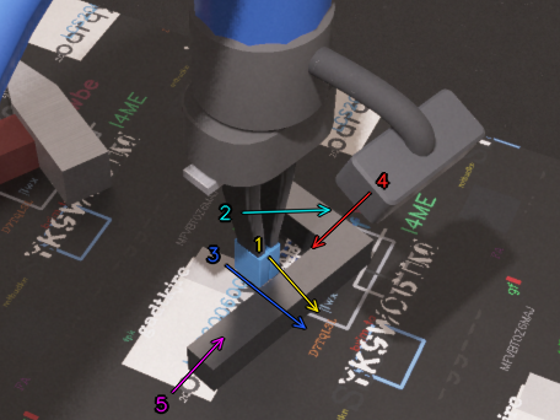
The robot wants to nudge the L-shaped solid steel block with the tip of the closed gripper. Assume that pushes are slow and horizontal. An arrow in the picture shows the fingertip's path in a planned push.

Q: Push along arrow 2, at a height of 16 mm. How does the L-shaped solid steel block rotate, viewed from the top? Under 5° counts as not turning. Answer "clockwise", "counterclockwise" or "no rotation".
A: clockwise
